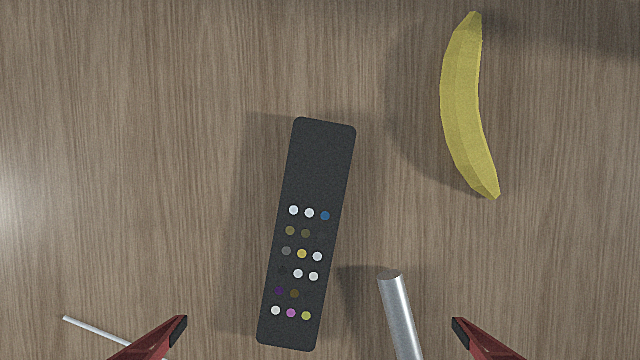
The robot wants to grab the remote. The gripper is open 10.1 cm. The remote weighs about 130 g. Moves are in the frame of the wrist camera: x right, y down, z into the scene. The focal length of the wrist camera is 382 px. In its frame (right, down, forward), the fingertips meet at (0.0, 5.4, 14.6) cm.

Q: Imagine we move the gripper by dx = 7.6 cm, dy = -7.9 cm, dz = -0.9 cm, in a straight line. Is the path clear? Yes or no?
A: Yes

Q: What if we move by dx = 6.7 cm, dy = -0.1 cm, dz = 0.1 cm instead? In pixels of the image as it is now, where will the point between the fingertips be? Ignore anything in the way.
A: (492, 317)

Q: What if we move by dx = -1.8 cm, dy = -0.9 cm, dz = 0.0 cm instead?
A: (272, 298)

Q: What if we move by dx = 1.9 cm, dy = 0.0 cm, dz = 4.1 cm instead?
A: (357, 290)

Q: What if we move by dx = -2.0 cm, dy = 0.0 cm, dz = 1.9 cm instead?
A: (274, 305)

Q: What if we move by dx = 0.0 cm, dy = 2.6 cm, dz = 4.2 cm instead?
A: (319, 341)

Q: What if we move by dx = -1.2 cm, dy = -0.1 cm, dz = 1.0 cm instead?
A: (290, 310)
